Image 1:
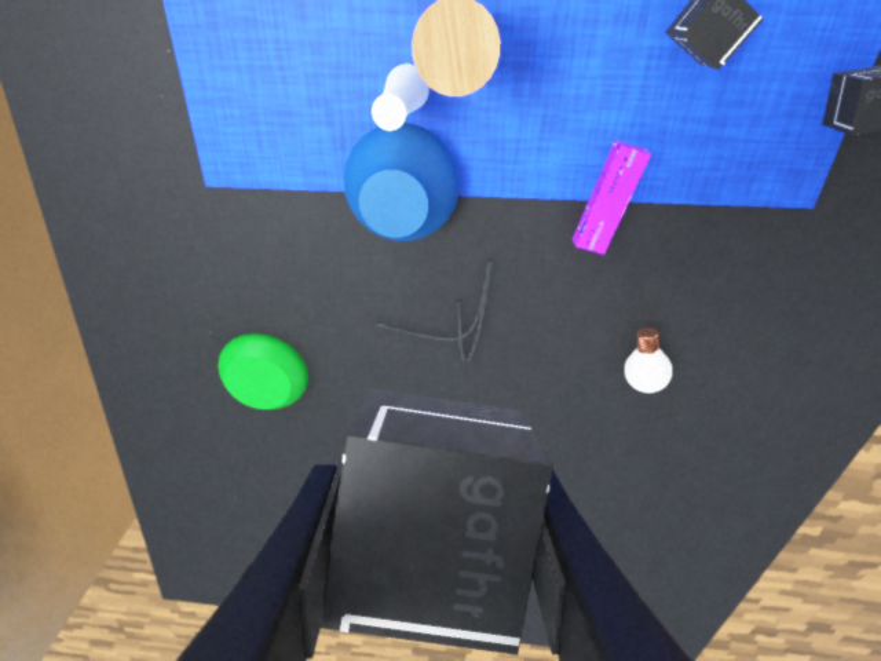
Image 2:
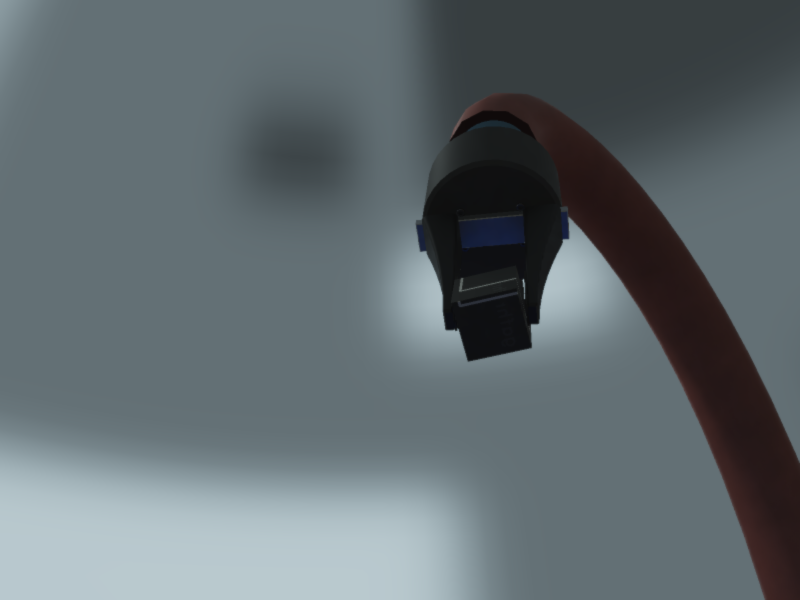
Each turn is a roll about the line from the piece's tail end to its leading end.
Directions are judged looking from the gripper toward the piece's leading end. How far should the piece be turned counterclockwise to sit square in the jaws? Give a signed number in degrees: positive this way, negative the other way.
9

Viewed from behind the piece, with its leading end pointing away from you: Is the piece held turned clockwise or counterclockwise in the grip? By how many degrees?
9 deg clockwise

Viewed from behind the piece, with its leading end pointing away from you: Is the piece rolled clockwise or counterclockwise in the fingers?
clockwise
